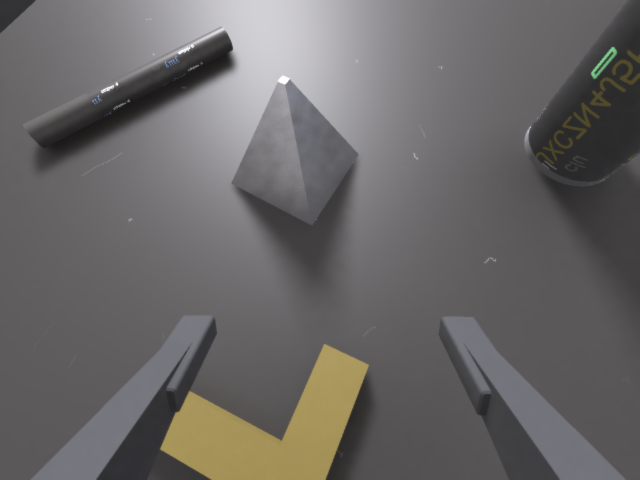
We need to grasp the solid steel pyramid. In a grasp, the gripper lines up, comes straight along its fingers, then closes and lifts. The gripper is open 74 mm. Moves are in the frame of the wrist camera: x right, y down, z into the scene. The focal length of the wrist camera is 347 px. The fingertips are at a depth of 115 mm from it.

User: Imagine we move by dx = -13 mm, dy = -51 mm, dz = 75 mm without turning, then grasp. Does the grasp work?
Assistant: No

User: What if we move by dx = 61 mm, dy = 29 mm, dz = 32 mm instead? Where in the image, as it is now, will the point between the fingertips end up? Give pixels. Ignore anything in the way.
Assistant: (468, 375)

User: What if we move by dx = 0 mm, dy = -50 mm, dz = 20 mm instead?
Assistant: (326, 183)

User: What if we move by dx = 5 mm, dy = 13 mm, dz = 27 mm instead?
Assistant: (338, 341)

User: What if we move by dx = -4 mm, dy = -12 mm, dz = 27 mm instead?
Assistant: (316, 280)

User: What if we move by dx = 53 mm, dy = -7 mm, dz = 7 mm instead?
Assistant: (476, 301)

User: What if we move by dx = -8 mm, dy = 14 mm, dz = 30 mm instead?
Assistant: (306, 341)
